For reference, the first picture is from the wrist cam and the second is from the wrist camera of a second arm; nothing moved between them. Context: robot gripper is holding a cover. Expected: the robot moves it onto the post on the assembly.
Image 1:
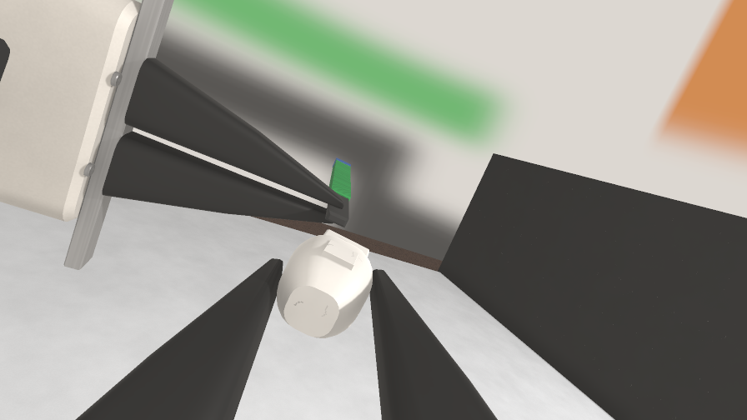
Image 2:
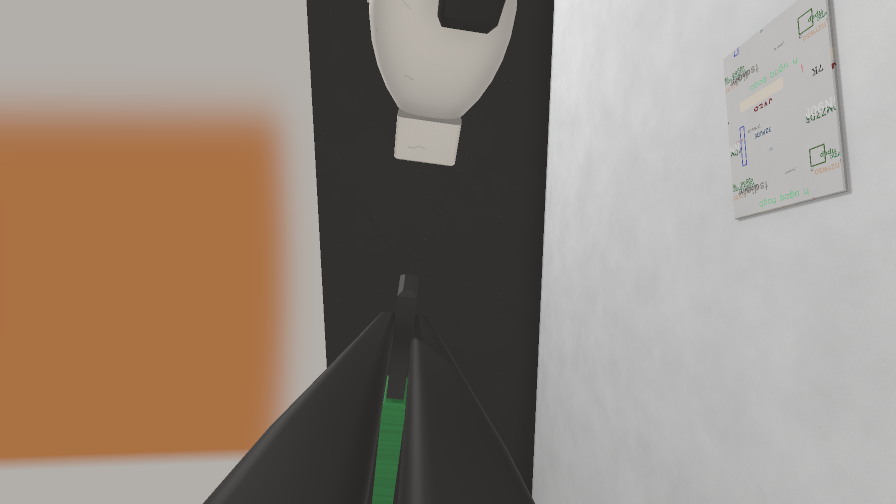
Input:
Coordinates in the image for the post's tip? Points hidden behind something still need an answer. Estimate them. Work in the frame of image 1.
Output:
[336, 219]
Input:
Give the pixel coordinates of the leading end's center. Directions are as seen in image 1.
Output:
[342, 253]
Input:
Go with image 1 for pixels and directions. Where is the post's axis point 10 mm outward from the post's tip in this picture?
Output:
[336, 228]
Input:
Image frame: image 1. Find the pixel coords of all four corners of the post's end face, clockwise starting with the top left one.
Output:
[330, 214], [345, 221], [343, 225], [328, 218]
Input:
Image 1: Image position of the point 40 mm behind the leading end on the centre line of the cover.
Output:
[312, 308]
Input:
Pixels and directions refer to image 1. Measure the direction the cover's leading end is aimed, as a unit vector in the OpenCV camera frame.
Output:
[0.09, -0.24, 0.97]
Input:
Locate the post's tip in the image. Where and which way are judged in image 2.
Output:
[408, 282]
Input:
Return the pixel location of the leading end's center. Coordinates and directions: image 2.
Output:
[426, 144]
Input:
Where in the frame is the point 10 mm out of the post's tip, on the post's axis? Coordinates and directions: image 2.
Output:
[413, 242]
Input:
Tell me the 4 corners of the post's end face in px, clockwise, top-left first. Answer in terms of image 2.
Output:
[405, 274], [414, 275], [412, 290], [403, 289]
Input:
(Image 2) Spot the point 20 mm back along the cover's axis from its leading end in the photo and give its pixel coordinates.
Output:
[439, 37]
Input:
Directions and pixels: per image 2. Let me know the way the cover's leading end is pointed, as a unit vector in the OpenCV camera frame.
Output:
[-0.14, 0.78, 0.61]
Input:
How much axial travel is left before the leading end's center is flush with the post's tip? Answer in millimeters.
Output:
30.4 mm
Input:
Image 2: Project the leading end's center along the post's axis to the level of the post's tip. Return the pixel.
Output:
[410, 275]
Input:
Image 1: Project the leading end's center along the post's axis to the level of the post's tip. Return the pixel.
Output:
[343, 223]
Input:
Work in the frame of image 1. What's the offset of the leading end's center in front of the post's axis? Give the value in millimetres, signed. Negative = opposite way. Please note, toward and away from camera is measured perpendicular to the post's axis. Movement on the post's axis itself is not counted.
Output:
-1.2
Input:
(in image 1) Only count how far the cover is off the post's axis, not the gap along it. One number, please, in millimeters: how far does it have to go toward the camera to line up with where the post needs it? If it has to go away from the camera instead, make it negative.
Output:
+1.2 mm
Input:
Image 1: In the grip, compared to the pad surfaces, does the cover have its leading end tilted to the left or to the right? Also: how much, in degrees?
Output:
Right, 9 deg
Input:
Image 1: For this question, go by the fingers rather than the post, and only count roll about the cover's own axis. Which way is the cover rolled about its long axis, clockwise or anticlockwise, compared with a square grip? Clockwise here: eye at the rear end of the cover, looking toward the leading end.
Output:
Clockwise
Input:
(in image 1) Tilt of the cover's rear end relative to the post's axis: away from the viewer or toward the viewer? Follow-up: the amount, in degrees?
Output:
Toward, 4 deg
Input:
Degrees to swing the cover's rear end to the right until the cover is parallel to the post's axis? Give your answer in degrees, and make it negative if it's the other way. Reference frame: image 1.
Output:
9
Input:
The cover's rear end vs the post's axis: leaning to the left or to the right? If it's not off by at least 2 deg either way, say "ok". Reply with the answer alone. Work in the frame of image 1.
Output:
Left
